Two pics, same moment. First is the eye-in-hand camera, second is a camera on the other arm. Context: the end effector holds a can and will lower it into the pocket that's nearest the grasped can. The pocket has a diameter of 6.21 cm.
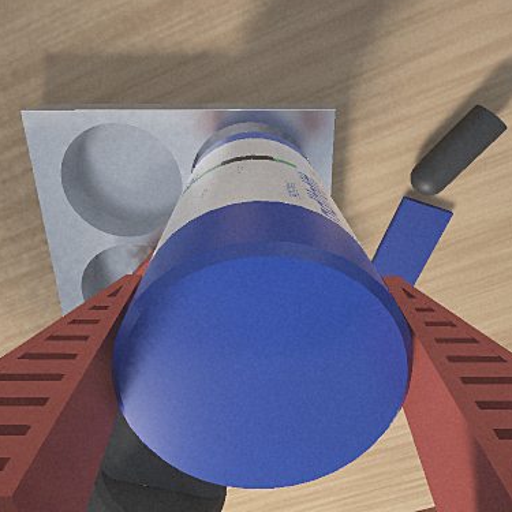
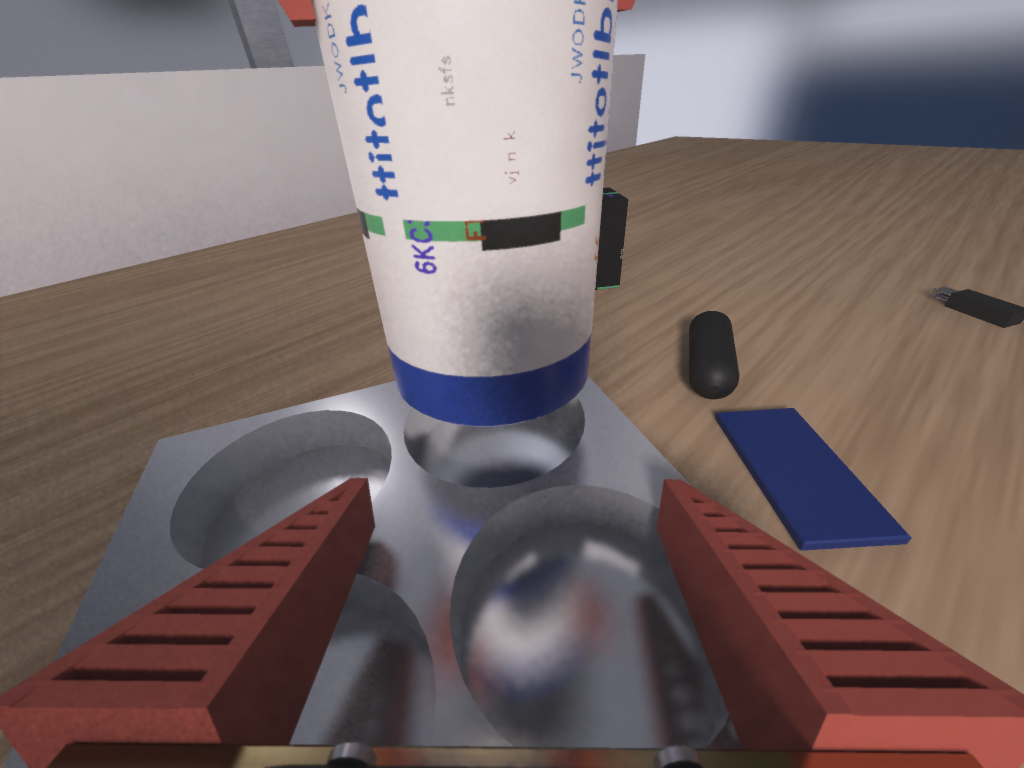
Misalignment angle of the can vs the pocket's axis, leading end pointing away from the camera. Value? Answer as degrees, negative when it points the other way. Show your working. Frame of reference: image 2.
If it were straight, the can would be seen about 56° from end-on
It's seen about 59° from end-on
Its rear end leans 59 - 56 = 3° away from the camera, so its leading end points toward the camera
Answer: -3

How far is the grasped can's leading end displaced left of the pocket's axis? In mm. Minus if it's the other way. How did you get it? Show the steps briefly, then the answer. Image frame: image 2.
Leading end at (493, 371), pocket at (494, 416)
Gap along the axis ≈ 18.4 mm
Pushed straight in, it lands at (497, 414)
Its miss has a component of 3.4 px right
Scale that way ≈ 2.89 px/mm
Offset = 3.4 / 2.89 = 1.2 mm
Answer: -1.2

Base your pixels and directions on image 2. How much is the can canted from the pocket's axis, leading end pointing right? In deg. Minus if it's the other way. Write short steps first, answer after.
Leading end at (493, 371)
50 mm back along its center line: (481, 204)
If it were straight, that would be at (476, 206)
The difference has a component of 5.7 px right
At about 3.96 px/mm, that's 5.7 / 3.96 = 1.4 mm
Its rear end leans asin(1.4 / 50) = 2° that way, so its leading end points left
Answer: -2
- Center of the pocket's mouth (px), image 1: (251, 182)
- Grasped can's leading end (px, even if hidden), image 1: (253, 194)
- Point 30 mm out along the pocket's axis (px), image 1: (249, 205)
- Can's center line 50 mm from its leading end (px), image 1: (255, 241)
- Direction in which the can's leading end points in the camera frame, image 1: [-0.03, -0.30, 0.95]
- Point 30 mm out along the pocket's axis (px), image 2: (486, 341)
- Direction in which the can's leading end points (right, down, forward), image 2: [0.03, 0.83, 0.55]
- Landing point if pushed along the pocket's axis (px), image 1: (253, 181)

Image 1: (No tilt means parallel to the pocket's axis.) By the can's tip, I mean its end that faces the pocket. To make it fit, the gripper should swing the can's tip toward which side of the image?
Right

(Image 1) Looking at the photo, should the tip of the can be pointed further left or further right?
It should be pointed further right.
